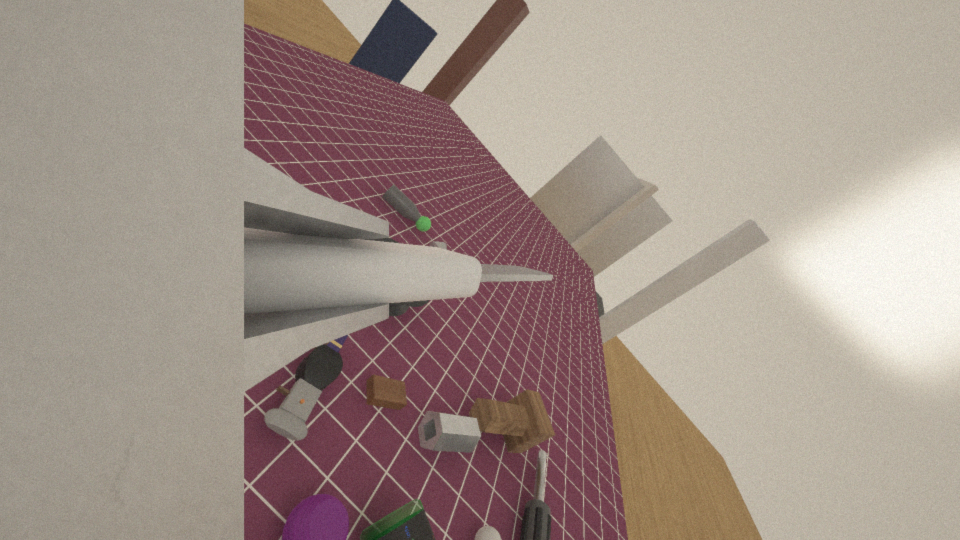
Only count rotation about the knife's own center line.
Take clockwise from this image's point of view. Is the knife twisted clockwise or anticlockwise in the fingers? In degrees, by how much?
clockwise, 13.4°

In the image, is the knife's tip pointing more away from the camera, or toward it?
away

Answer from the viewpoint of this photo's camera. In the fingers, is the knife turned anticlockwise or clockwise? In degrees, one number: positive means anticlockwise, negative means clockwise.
-13.4

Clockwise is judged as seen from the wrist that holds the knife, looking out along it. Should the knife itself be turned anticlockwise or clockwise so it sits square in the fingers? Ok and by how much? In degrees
anticlockwise, 13.4°
